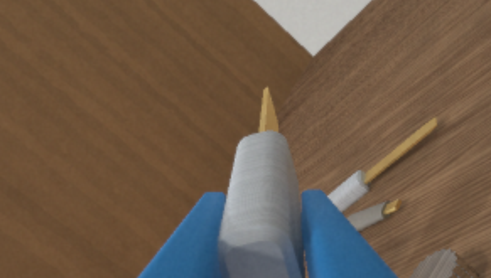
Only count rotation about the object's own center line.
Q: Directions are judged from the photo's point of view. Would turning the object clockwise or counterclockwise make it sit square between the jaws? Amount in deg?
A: Clockwise, 14°
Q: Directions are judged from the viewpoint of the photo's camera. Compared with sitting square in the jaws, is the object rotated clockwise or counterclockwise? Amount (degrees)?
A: Counterclockwise, 14°
